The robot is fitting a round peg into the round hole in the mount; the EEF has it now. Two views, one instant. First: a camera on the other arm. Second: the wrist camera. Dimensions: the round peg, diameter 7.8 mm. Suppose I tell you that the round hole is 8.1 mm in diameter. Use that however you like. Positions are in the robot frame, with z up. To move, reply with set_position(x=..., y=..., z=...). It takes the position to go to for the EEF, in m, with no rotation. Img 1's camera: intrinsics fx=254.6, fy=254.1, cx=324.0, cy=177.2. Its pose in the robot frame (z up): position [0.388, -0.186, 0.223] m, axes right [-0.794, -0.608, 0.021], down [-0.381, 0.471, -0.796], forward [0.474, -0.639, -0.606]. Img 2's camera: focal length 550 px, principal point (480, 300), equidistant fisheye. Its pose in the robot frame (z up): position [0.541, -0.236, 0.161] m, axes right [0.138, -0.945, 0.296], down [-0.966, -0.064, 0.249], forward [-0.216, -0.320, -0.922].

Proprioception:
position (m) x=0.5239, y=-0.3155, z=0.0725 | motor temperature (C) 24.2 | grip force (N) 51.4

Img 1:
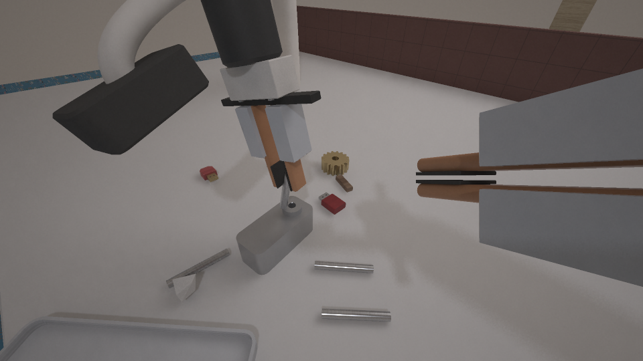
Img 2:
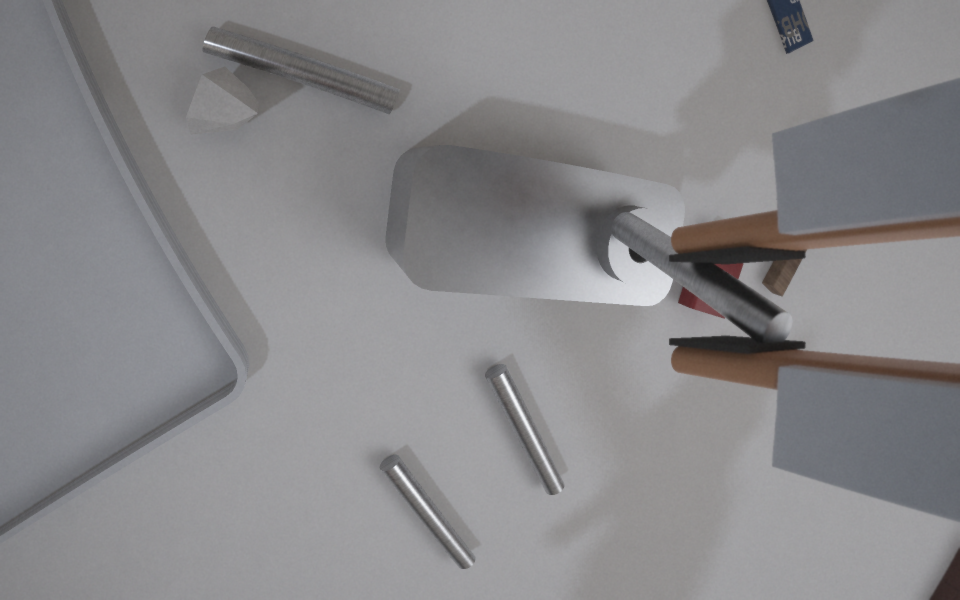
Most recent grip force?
51.4 N
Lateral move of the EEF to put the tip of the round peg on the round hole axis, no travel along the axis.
set_position(x=0.5189, y=-0.3229, z=0.0725)
